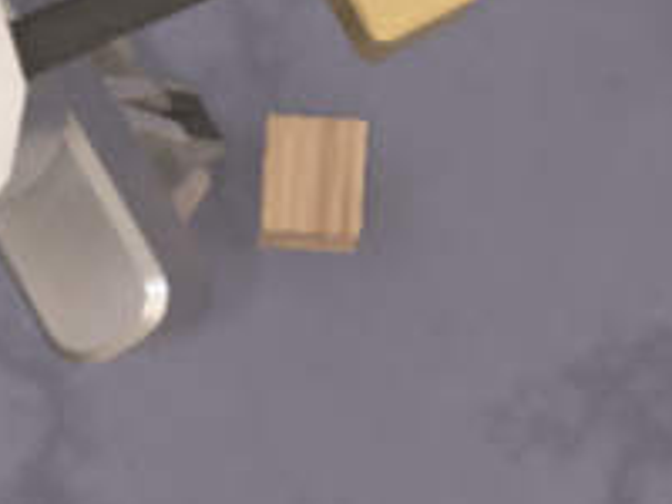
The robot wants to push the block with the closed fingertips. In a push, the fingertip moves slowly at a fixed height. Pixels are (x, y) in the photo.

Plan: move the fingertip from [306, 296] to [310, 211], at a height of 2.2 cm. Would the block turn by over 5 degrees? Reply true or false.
false

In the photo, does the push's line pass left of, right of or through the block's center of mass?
Through it

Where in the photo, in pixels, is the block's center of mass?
[311, 184]

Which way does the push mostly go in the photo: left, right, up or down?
up
